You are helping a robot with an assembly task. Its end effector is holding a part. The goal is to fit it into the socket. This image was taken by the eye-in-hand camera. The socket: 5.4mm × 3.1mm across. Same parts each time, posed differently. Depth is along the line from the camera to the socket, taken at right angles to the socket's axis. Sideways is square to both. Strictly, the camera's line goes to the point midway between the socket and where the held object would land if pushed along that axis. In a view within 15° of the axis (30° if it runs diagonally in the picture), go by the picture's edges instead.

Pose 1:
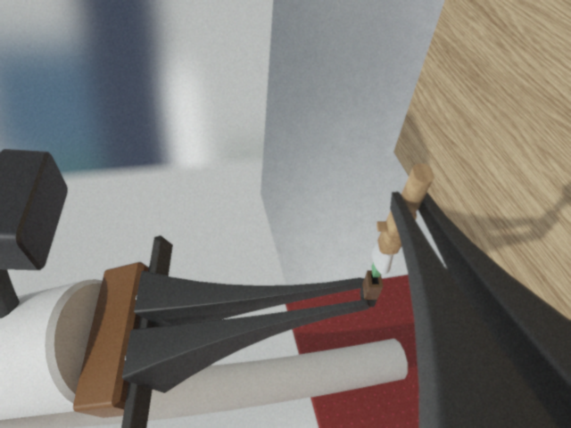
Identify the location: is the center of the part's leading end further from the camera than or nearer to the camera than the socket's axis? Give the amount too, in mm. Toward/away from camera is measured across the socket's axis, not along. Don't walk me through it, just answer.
further, 1.4 mm

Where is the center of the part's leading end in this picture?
[375, 271]

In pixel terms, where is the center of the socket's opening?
[374, 278]

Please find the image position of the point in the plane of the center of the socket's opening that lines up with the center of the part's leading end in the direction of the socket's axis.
[373, 275]

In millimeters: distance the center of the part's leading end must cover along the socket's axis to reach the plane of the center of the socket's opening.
3.4 mm

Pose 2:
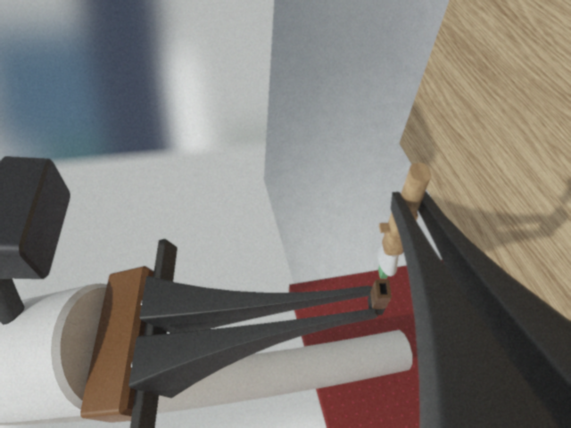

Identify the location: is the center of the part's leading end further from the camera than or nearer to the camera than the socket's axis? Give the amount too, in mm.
further, 5.1 mm

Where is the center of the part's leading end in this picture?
[382, 273]

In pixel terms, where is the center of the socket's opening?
[383, 288]

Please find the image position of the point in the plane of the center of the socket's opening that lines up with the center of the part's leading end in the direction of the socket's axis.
[381, 276]

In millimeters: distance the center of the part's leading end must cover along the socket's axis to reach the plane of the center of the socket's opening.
2.7 mm

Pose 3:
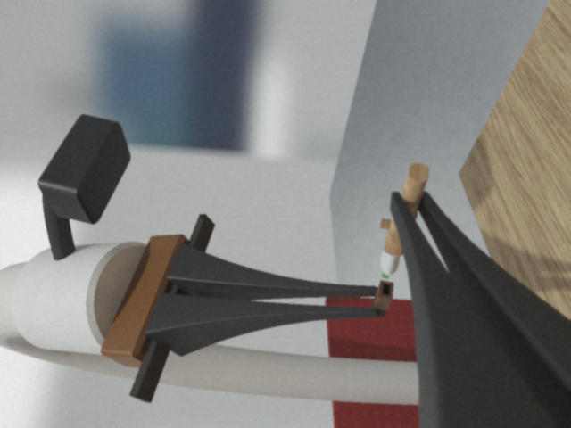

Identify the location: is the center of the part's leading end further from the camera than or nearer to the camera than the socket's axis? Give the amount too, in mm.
further, 1.6 mm

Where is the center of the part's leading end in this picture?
[385, 273]

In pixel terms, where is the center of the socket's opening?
[386, 289]

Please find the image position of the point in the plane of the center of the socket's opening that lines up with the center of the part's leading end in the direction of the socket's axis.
[381, 284]

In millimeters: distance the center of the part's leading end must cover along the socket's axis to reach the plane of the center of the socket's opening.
11.1 mm

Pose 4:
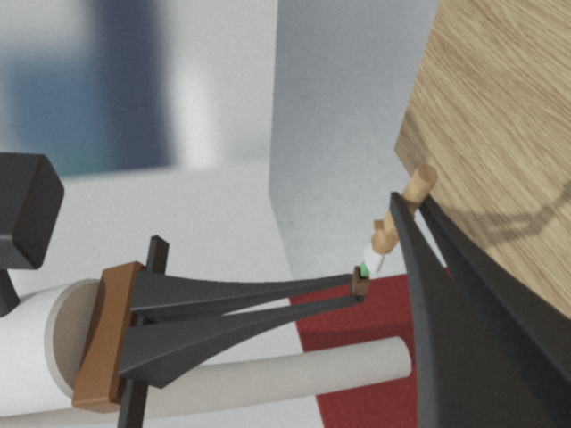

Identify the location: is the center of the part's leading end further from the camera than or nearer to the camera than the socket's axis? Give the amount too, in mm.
nearer, 1.1 mm

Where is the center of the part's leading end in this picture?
[363, 270]

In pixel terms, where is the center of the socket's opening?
[362, 274]

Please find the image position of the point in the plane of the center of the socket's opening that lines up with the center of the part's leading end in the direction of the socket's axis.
[362, 276]

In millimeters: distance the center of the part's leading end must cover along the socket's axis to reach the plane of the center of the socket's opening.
5.4 mm

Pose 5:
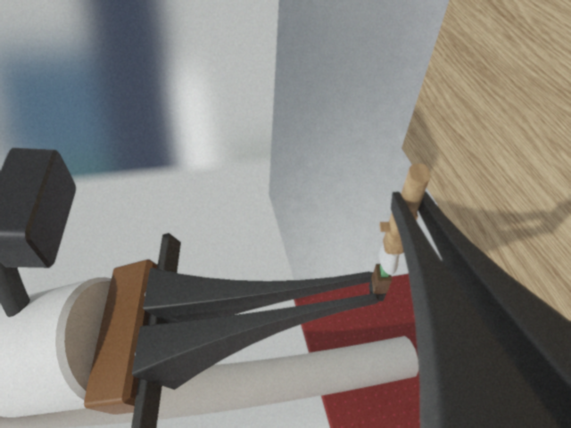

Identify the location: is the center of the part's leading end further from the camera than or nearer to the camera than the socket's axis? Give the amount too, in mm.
0.0 mm

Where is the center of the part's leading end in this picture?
[383, 271]

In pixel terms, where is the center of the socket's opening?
[383, 272]

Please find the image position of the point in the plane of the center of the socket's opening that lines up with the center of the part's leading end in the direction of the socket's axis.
[383, 272]

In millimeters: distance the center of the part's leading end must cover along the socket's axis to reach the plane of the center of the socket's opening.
0.1 mm

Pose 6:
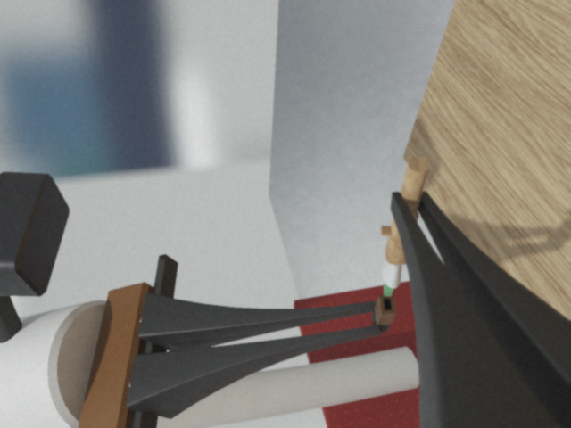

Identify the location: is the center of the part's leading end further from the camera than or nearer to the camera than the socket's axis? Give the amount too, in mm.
further, 4.4 mm

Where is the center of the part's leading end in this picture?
[387, 291]

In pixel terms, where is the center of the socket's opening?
[387, 304]

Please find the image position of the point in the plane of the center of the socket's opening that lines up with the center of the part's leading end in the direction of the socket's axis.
[386, 293]

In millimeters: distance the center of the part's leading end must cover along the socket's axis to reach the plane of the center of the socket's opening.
2.4 mm

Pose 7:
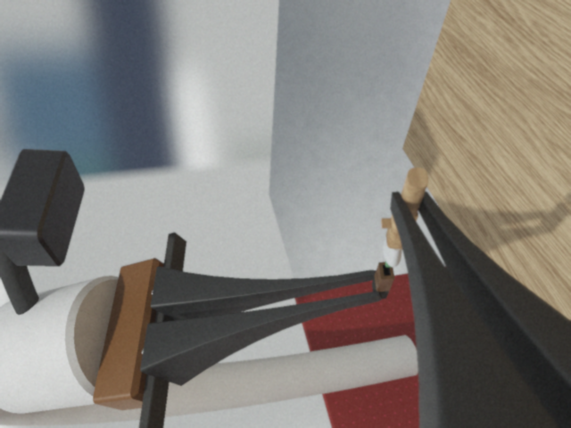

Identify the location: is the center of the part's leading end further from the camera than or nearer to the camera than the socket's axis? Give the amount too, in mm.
further, 1.9 mm

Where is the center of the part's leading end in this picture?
[388, 261]

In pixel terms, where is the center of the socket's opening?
[386, 270]

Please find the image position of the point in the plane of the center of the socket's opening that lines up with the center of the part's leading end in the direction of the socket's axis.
[386, 266]

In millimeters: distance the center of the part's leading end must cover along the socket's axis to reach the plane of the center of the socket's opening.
4.4 mm

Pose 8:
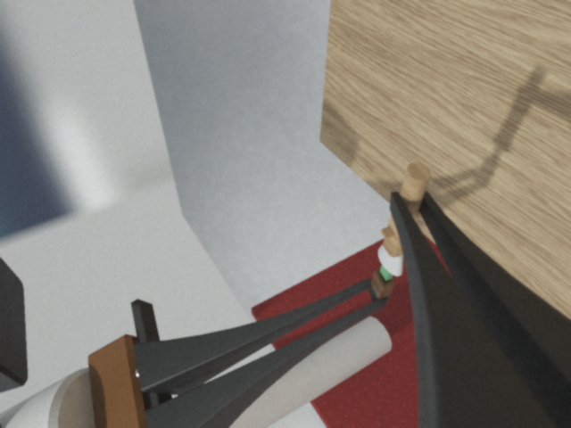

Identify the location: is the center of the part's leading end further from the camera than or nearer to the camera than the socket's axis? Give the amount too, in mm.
0.0 mm

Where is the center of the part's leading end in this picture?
[385, 275]

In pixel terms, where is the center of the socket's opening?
[385, 276]

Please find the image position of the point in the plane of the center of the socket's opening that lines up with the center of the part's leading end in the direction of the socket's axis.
[385, 276]

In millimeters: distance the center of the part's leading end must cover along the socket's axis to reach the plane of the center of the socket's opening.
1.2 mm
